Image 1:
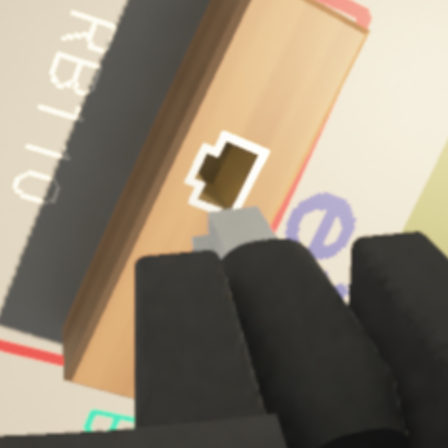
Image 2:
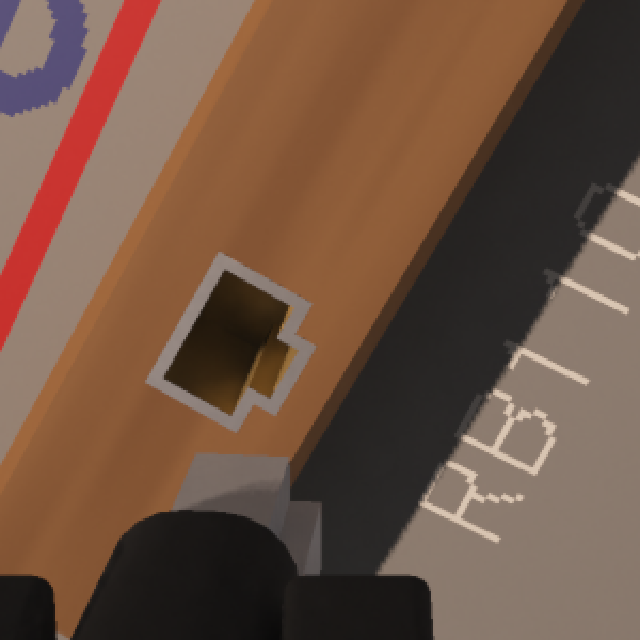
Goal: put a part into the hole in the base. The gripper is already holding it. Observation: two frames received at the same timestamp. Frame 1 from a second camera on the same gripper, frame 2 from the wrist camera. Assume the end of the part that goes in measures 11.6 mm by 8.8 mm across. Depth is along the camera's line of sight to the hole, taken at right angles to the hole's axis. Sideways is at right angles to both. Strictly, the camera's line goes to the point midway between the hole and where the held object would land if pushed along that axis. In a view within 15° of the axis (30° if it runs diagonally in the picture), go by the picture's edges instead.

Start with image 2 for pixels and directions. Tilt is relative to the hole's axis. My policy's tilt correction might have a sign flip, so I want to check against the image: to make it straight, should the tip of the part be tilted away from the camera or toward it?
The tip should be tilted toward the camera.

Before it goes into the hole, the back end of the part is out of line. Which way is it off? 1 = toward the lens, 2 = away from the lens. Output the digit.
1

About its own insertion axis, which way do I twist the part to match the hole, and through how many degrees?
Clockwise, through 29 degrees.

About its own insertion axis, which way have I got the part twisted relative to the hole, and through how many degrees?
Counterclockwise, through 29 degrees.

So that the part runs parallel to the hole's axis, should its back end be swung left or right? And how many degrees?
0 deg
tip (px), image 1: (232, 247)
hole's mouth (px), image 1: (228, 176)
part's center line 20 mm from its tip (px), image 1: (274, 334)
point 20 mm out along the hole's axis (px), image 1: (260, 221)
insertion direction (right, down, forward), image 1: [-0.13, -0.43, 0.89]
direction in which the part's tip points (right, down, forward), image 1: [-0.12, -0.47, 0.88]
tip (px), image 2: (243, 530)
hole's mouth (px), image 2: (228, 343)
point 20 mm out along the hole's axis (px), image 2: (180, 445)
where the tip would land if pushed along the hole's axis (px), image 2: (302, 360)
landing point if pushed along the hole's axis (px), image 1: (191, 174)

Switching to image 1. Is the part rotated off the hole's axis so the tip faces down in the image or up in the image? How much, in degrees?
2 deg up

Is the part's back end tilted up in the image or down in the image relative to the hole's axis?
down
